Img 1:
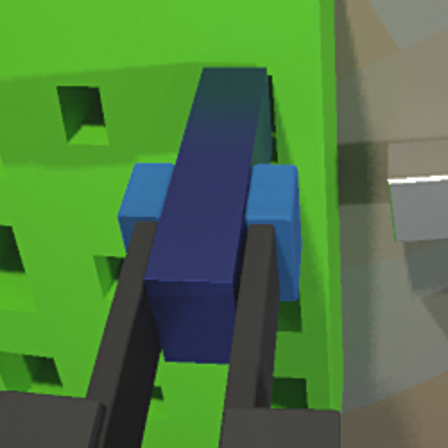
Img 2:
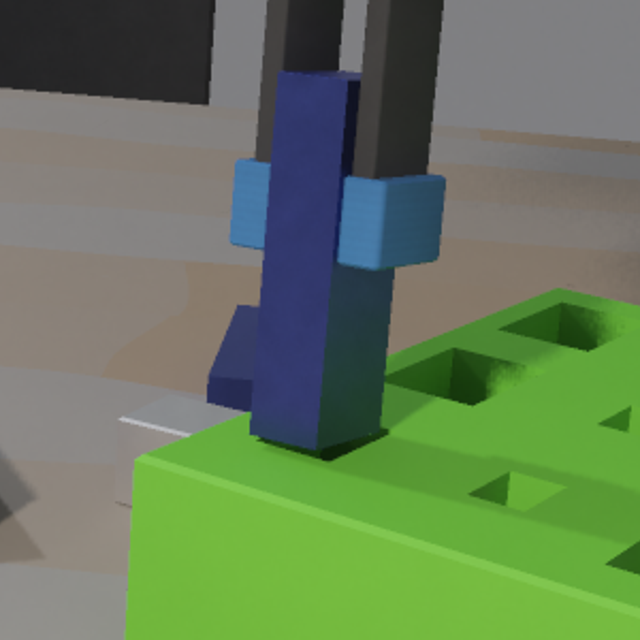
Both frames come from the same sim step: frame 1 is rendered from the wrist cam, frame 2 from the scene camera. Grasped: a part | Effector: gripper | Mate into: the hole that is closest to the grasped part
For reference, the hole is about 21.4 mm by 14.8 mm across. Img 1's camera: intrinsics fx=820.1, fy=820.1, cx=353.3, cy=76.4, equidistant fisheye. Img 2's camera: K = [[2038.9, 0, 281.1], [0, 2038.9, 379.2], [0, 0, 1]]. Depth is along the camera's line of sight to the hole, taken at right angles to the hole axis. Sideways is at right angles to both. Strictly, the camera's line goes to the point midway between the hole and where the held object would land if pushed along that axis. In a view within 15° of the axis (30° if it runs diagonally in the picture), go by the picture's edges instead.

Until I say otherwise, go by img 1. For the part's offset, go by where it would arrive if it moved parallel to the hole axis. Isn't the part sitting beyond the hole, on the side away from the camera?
No
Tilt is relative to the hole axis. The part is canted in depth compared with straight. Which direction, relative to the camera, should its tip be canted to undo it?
Away from the camera
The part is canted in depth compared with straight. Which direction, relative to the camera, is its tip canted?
Toward the camera
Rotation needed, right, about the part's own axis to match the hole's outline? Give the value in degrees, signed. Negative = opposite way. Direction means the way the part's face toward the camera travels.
-1
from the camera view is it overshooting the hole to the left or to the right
to the left
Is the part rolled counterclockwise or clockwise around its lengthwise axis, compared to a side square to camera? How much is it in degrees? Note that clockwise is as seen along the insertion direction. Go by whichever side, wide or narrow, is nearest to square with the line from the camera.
counterclockwise, 14°
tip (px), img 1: (238, 107)
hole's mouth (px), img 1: (241, 119)
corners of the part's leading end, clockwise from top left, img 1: (203, 67), (267, 67), (272, 145), (212, 145)
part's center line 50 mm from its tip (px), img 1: (204, 279)
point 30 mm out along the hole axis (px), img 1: (213, 201)
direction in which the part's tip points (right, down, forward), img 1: [0.00, -0.53, 0.85]
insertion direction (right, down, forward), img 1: [0.05, -0.45, 0.89]
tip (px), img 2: (315, 433)
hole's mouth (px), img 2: (326, 435)
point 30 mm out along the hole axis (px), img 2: (340, 264)
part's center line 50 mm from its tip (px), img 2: (341, 135)
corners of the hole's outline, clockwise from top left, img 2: (254, 440), (323, 411), (396, 431), (329, 462)
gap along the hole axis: 1.4 mm
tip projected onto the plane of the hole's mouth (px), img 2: (314, 441)
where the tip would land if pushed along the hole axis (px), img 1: (239, 104)
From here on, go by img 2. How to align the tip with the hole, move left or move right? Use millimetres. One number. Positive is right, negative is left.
1.9
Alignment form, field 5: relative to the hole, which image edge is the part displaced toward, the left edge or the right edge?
Left edge
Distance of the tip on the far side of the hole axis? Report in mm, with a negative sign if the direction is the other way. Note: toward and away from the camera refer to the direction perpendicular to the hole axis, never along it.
-3.2
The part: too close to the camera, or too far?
Too close
